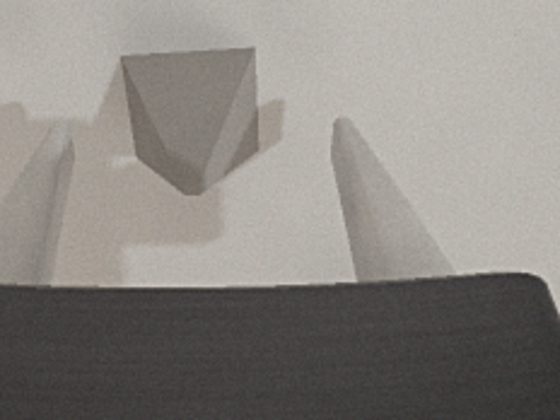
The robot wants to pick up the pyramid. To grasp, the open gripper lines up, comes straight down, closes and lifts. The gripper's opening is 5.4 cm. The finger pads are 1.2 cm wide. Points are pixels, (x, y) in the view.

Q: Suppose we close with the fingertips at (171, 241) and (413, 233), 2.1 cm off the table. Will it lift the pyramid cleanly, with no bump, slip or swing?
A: No
